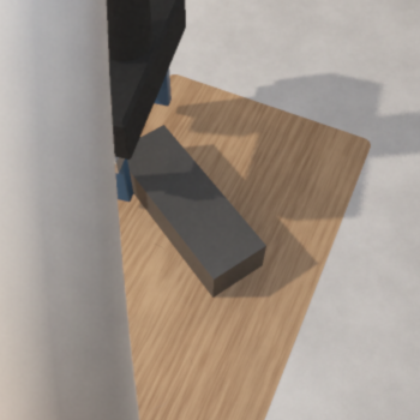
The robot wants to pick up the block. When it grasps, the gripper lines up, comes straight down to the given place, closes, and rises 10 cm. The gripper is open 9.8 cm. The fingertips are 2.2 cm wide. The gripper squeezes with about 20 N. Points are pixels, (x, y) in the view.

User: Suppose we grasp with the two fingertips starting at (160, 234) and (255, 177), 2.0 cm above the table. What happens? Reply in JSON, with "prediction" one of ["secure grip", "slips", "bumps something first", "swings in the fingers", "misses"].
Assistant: {"prediction": "secure grip"}
